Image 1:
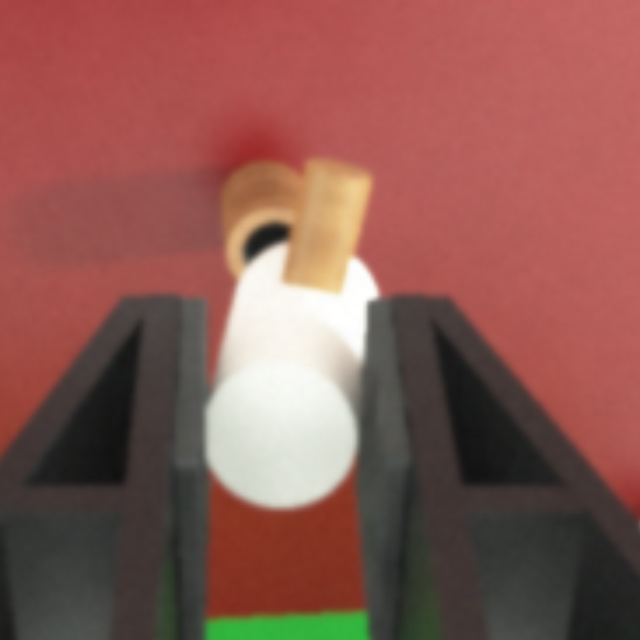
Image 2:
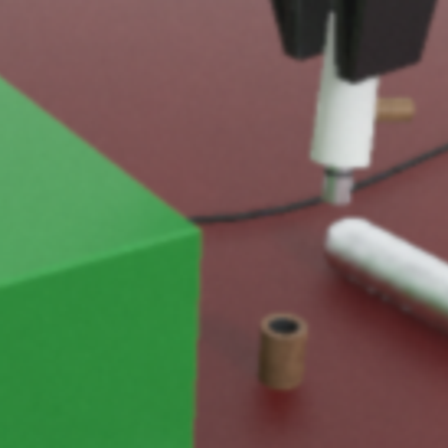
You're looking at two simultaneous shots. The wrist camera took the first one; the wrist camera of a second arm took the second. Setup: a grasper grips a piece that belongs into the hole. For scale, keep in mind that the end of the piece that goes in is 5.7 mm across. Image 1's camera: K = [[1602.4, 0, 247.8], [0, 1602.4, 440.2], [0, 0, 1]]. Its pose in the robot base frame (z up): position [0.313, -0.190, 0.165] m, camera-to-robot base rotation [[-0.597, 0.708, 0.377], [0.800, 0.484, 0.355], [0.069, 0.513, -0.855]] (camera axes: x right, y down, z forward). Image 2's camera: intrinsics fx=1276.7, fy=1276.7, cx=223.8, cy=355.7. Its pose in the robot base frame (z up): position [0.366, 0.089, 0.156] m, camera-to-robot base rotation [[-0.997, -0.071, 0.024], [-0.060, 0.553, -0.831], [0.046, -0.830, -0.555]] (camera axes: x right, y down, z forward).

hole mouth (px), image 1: (274, 251)
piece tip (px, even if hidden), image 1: (312, 281)
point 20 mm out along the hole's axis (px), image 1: (291, 339)
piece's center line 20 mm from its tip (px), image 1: (296, 356)
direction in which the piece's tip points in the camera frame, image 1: [0.10, -0.37, 0.92]
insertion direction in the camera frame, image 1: [-0.07, -0.51, 0.86]
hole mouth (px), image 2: (284, 326)
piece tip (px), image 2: (334, 200)
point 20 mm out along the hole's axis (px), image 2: (291, 242)
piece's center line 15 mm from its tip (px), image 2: (343, 126)
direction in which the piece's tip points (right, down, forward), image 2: [-0.09, 0.93, 0.35]
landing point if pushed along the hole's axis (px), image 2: (322, 316)
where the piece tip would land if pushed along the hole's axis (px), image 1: (284, 165)

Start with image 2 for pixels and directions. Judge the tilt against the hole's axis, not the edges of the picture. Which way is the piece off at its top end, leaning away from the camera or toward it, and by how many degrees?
Away from the camera, 13°

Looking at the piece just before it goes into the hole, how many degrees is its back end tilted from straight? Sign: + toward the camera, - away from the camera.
-13°

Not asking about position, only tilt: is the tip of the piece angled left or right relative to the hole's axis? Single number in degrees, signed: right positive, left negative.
-1

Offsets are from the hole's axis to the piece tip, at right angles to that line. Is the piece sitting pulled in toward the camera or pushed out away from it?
Pushed out away from the camera, 5.2 mm.

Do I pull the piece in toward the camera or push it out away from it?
Pull it in toward the camera, 5.2 mm.
